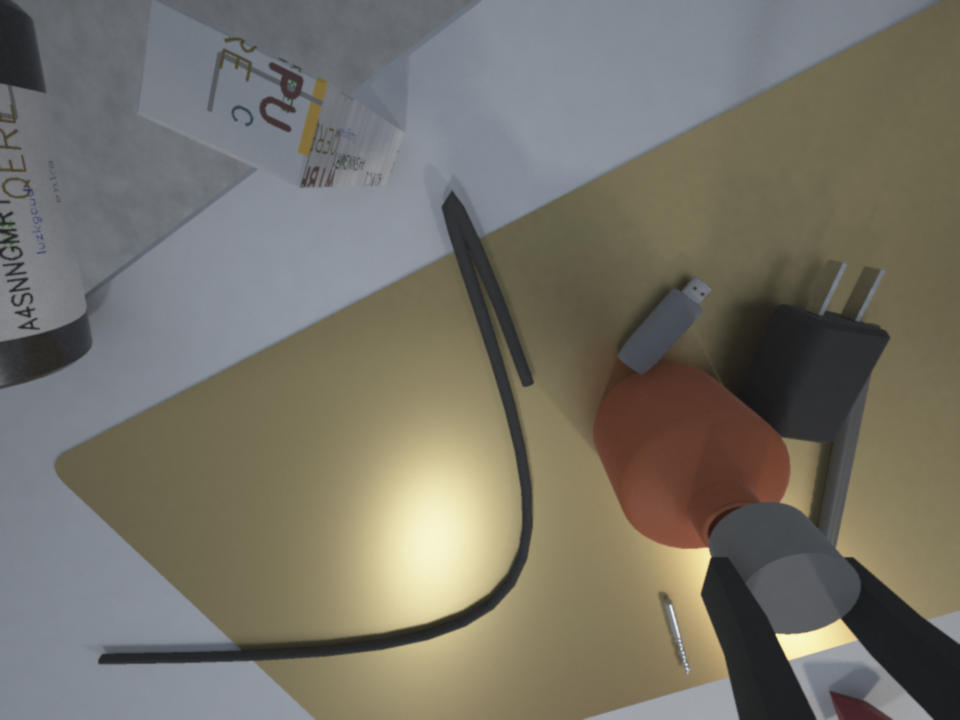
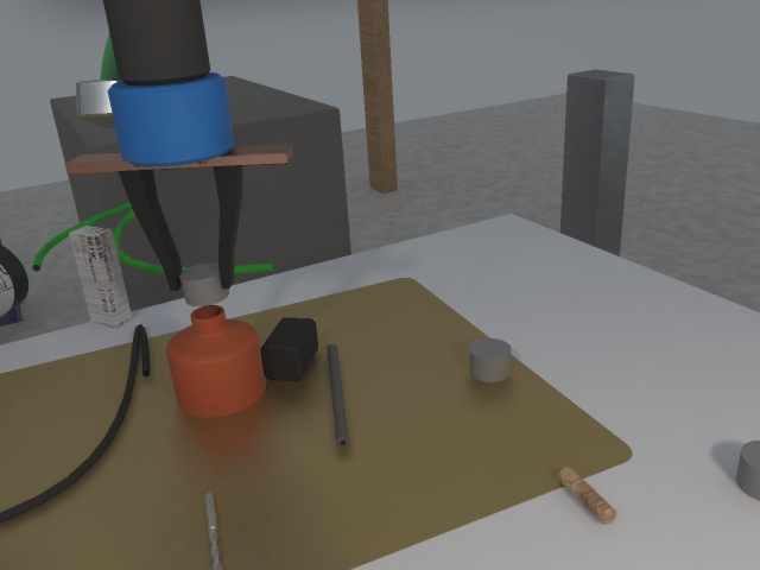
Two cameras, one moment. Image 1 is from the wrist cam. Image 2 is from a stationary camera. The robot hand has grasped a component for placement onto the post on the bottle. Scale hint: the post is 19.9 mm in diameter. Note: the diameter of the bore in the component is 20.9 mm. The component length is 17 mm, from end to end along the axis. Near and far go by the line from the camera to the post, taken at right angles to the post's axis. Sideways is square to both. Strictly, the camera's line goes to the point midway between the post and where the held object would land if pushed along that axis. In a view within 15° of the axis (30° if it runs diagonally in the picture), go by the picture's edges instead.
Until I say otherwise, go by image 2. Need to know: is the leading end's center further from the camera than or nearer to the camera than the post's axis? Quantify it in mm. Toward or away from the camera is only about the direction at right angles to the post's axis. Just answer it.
further, 3.6 mm

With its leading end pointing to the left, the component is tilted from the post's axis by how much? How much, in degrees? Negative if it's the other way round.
-3

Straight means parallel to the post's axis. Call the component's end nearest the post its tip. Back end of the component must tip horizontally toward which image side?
Right

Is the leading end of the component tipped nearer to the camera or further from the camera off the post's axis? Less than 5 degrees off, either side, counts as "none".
none
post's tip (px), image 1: [736, 529]
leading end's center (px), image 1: [759, 540]
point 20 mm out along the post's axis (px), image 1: [782, 590]
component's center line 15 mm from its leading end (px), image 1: [794, 589]
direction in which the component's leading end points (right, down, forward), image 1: [0.06, -0.38, 0.93]
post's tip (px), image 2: [207, 312]
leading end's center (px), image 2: [207, 297]
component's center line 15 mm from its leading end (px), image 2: [202, 273]
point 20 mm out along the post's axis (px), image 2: [201, 281]
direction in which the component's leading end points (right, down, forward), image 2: [0.12, 0.91, 0.39]
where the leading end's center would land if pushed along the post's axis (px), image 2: [209, 309]
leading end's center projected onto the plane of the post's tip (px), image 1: [741, 518]

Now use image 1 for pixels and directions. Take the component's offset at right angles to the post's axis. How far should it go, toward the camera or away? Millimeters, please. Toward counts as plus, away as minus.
-2.8 mm
